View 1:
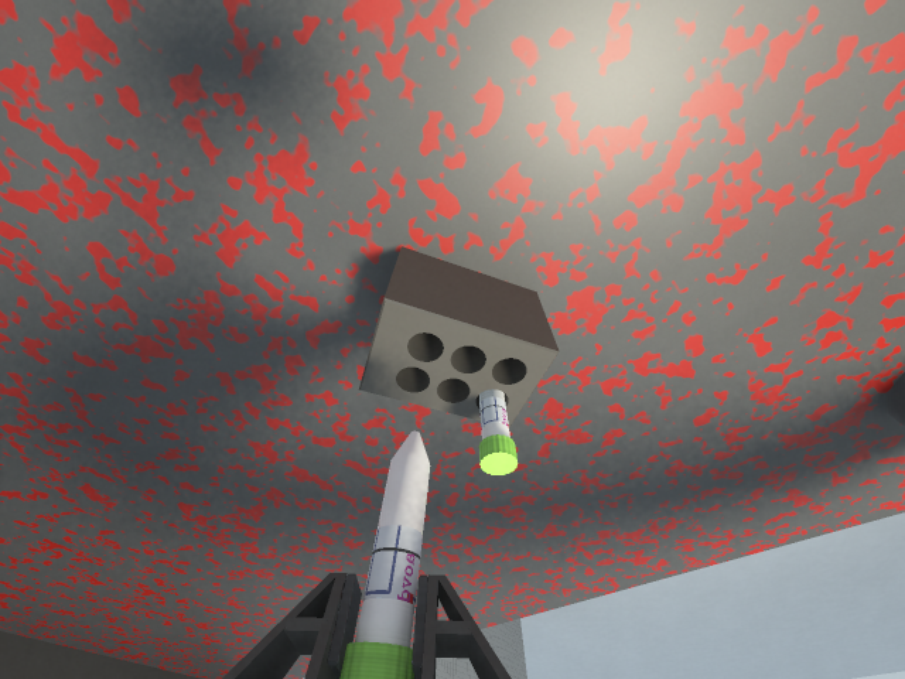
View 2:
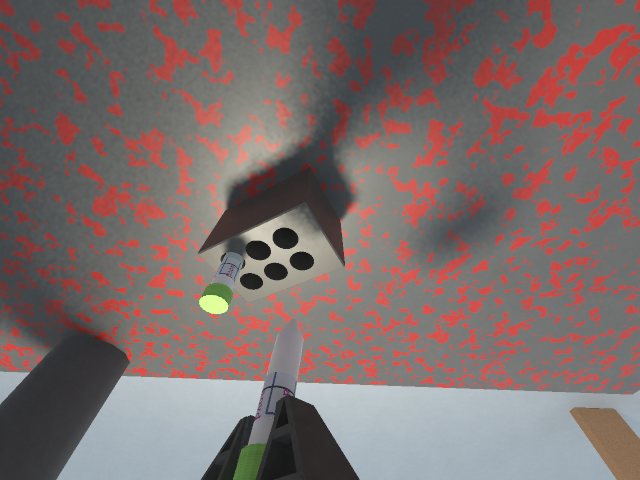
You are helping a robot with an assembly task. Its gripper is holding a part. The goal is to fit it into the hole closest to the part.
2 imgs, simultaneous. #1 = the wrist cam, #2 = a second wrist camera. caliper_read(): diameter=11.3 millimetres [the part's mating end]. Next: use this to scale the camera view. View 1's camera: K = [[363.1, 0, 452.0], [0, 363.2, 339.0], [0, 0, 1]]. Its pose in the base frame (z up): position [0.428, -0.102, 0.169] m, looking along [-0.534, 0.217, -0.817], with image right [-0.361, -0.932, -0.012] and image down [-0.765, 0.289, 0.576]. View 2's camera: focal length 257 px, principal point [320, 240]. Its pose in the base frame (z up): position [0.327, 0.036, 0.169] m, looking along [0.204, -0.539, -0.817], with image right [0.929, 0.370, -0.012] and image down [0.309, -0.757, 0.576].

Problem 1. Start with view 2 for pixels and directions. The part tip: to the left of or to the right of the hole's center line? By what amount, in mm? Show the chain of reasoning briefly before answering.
Tip at [293, 320], hole at [301, 261]
Gap along the axis ≈ 42.9 mm
Pushed straight in, it lands at [300, 260]
Its miss has a component of 1.2 px to the left
Scale that way ≈ 1.7 px/mm
Offset = 1.2 / 1.7 = 0.7 mm
=> 0.7 mm left
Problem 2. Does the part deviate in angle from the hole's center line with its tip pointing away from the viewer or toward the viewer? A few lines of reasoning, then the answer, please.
Tip at [293, 320]
30 mm back along its center line: [280, 385]
If it were straight, that would be at [286, 390]
The difference has a component of 4.4 px toward the viewer
At about 1.36 px/mm, that's 4.4 / 1.36 = 3.2 mm
Its back end leans asin(3.2 / 30) = 6° that way, so its tip points away from the viewer
=> away
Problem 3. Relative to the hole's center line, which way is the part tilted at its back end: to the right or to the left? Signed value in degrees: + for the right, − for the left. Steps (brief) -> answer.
Tip at [293, 320]
30 mm back along its center line: [280, 385]
If it were straight, that would be at [286, 390]
The difference has a component of 6.1 px to the left
At about 2.83 px/mm, that's 6.1 / 2.83 = 2.2 mm
Its back end leans asin(2.2 / 30) = 4° that way, so its tip points to the right
=> -4
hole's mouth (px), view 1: [425, 347]
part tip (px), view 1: [415, 433]
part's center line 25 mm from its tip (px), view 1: [402, 518]
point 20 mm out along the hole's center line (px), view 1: [421, 381]
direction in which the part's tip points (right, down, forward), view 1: [0.06, -0.67, 0.74]
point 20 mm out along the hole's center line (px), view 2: [299, 285]
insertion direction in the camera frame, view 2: [0.01, -0.58, 0.82]
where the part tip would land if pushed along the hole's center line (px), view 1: [425, 349]
